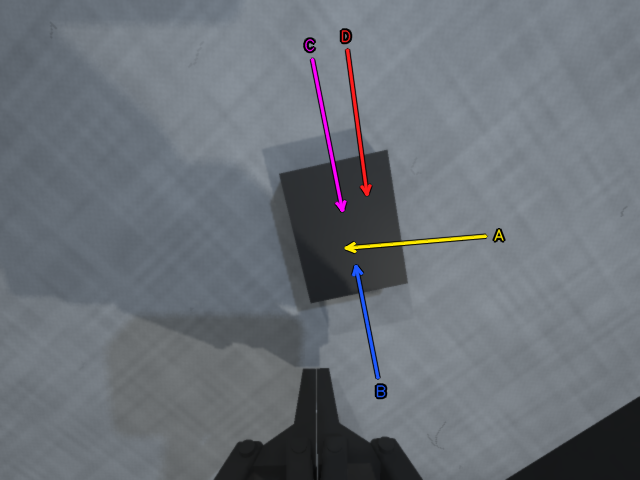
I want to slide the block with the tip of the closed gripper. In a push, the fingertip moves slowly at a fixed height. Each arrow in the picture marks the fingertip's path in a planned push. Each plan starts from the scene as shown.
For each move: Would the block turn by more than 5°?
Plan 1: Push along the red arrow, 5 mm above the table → Yes.
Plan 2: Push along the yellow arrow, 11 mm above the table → Yes.
